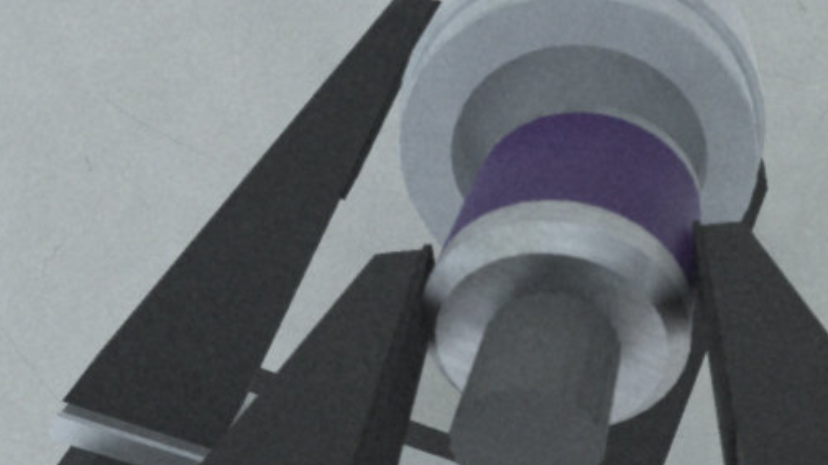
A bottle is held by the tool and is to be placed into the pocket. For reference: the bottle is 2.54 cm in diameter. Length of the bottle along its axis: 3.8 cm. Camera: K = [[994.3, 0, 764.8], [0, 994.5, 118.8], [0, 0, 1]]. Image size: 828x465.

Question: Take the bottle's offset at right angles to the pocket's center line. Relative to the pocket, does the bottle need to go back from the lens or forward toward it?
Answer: Forward toward the lens, 2.0 mm.
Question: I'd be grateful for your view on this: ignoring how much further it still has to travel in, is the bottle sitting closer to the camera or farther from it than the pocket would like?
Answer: farther
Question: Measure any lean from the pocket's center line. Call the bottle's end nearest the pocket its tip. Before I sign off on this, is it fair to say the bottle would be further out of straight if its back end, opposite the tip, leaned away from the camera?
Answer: Yes
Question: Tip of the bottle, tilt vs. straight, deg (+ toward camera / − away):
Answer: 3°
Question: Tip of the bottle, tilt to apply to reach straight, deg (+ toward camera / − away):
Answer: -3°
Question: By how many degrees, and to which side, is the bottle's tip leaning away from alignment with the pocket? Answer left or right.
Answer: 4 degrees, right
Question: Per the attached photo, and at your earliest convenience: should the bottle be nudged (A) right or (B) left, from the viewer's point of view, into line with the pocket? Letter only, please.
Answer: B
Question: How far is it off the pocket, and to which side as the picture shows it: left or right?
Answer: 1.8 mm to the right
